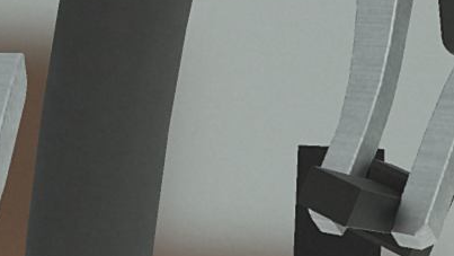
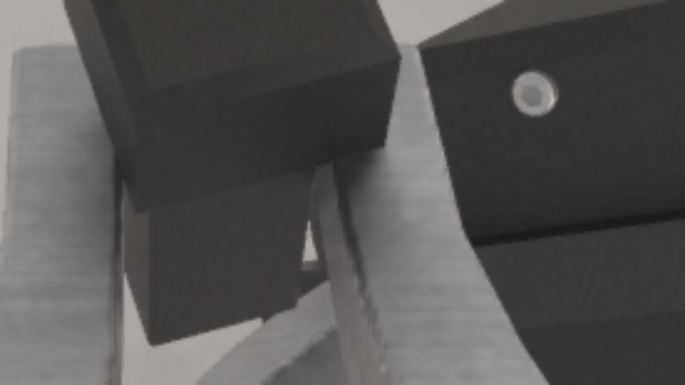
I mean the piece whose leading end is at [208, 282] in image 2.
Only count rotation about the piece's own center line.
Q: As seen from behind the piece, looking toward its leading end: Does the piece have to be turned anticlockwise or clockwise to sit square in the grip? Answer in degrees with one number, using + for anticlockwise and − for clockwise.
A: -16
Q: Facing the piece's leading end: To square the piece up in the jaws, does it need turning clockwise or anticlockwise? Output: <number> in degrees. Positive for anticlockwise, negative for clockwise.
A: +16
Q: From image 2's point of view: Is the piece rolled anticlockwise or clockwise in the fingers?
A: Anticlockwise
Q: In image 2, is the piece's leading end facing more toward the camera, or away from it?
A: Away
